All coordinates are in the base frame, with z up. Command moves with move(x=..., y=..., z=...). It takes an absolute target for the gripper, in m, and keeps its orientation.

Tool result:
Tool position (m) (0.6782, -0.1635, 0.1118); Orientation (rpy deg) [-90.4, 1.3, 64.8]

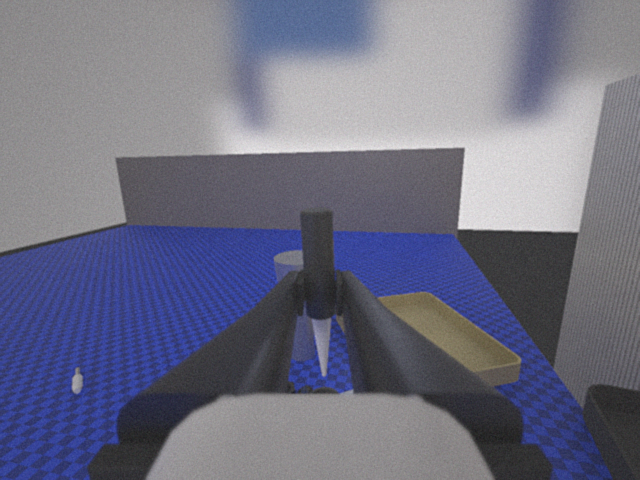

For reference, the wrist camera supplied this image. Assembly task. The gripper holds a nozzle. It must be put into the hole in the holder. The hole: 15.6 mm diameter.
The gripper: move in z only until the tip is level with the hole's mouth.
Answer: move(x=0.6782, y=-0.1635, z=0.0995)
